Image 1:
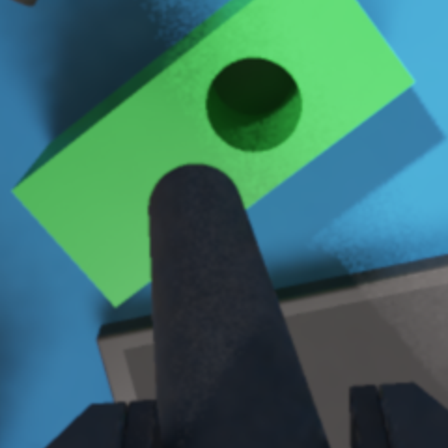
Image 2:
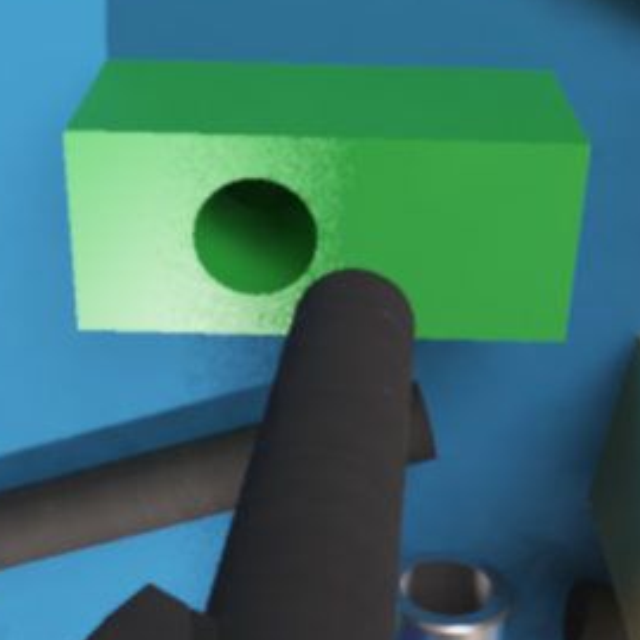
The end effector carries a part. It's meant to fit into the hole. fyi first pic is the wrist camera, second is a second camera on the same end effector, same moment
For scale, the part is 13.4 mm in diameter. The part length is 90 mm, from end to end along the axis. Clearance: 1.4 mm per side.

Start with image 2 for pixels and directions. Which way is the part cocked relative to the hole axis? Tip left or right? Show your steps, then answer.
Tip at (353, 326)
50 mm back along its center line: (308, 574)
If it were straight, that would be at (360, 611)
The difference has a component of 55.2 px left
At about 13.33 px/mm, that's 55.2 / 13.33 = 4.1 mm
Its tail end leans asin(4.1 / 50) = 5° that way, so its tip points right
So: Right
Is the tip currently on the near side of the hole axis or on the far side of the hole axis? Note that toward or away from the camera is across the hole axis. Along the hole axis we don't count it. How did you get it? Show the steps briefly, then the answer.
Tip at (353, 326), hole at (255, 238)
Gap along the axis ≈ 29.7 mm
Pushed straight in, it lands at (351, 226)
Its miss has a component of 17.4 px to the near side
Scale that way ≈ 7.38 px/mm
Offset = 17.4 / 7.38 = 2.4 mm
So: Near side
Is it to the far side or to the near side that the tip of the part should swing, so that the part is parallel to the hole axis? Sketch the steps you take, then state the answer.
If it were straight, the part would be seen about 25° from end-on
It's seen about 22° from end-on
Its tail end leans 25 - 22 = 3° to the near side, so its tip points to the far side
So: Near side
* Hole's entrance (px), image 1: (254, 105)
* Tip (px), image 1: (195, 208)
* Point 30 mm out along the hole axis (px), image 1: (255, 147)
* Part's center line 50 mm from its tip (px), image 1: (224, 358)
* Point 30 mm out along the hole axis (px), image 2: (240, 340)
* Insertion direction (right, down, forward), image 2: [0.02, -0.51, 0.86]
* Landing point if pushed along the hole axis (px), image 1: (203, 158)
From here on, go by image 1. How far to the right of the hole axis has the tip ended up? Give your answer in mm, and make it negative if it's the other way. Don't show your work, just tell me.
-8.6
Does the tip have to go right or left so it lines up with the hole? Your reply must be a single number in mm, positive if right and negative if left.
8.6
